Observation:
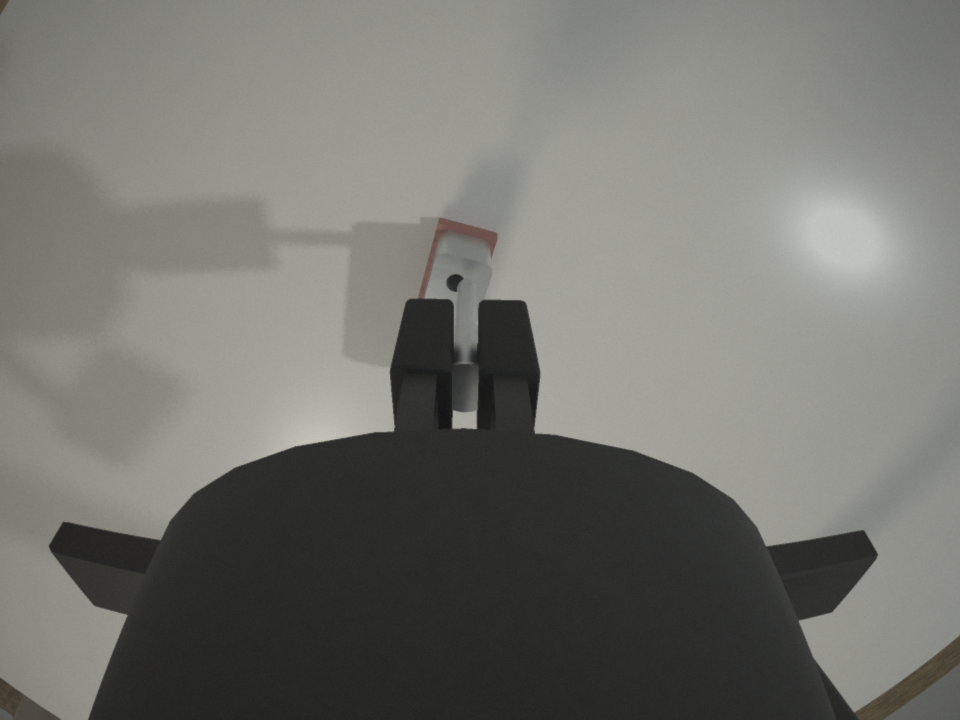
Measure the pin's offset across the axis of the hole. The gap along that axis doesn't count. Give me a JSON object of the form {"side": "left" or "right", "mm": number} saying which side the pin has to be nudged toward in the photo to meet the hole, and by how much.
{"side": "left", "mm": 3.3}

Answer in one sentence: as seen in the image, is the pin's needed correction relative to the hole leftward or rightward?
Its needed correction is leftward.

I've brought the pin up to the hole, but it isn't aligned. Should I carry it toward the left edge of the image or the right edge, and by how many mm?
The left edge, 3.3 mm

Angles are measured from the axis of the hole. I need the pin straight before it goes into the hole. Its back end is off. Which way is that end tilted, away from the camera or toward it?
Toward the camera.

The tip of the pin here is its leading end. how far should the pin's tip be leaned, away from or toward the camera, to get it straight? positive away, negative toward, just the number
-2°

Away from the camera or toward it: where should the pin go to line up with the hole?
Away from it
